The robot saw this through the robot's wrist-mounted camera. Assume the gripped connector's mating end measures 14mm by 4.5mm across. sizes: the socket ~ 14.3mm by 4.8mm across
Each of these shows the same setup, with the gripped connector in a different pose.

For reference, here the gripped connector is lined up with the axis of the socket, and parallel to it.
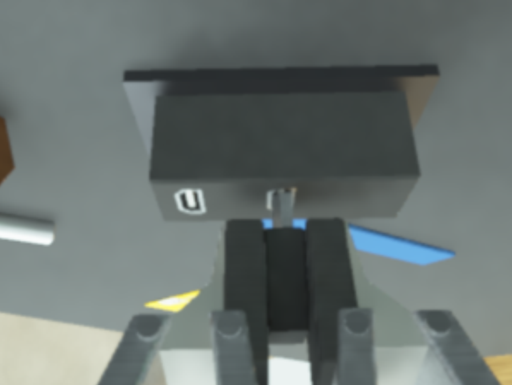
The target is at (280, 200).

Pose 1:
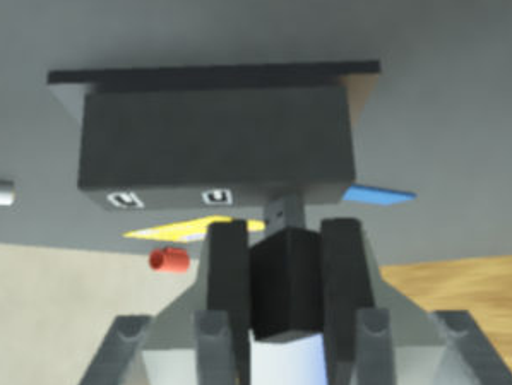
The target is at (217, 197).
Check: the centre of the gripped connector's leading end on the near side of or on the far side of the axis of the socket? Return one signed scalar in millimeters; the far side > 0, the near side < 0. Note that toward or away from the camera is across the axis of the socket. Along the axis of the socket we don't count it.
3.1

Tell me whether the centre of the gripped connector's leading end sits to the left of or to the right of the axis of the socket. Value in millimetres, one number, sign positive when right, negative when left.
15.3

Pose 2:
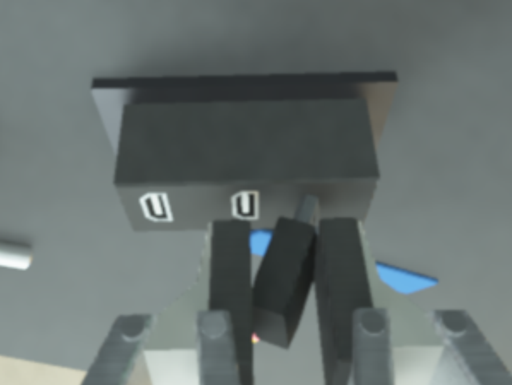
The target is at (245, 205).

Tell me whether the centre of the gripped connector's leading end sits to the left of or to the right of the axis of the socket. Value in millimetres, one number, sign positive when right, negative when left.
16.0

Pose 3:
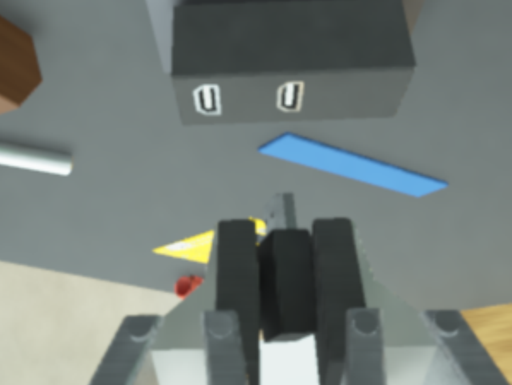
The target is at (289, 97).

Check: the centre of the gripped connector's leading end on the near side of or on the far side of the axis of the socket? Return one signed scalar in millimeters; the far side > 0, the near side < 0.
-0.5

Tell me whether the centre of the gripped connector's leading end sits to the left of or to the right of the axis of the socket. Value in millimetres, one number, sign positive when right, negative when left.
-5.5

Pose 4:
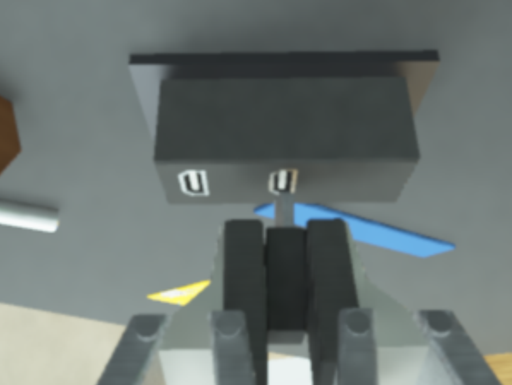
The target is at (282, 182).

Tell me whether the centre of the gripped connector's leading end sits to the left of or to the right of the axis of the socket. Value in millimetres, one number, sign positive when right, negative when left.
0.0

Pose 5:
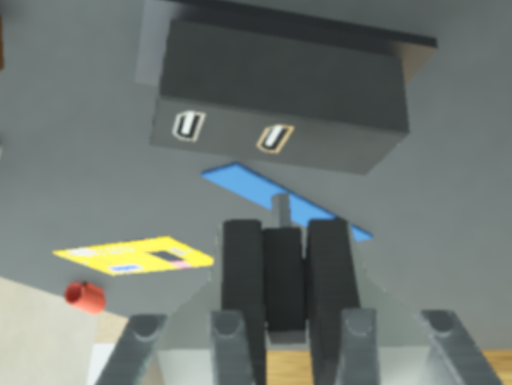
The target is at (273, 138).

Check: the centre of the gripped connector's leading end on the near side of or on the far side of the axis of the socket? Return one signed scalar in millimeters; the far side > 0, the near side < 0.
2.4

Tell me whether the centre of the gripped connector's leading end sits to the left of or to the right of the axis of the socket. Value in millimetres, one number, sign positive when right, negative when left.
2.3

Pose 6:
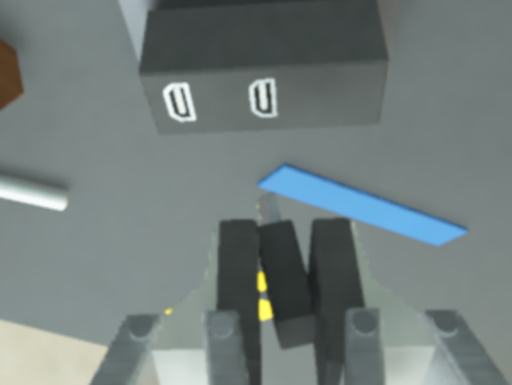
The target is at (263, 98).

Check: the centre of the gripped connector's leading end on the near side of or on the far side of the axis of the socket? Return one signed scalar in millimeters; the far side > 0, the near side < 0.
10.1

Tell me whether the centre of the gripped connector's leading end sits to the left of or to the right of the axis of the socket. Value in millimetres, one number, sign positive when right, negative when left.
0.2

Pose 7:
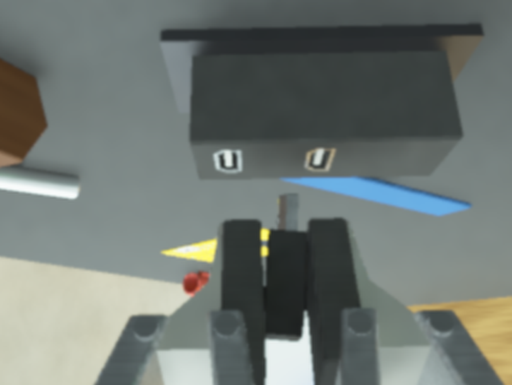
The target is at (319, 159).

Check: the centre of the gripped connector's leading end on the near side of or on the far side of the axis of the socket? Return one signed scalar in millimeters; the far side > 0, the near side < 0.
3.1

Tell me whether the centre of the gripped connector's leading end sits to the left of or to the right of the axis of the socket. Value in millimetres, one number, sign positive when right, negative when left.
-8.2
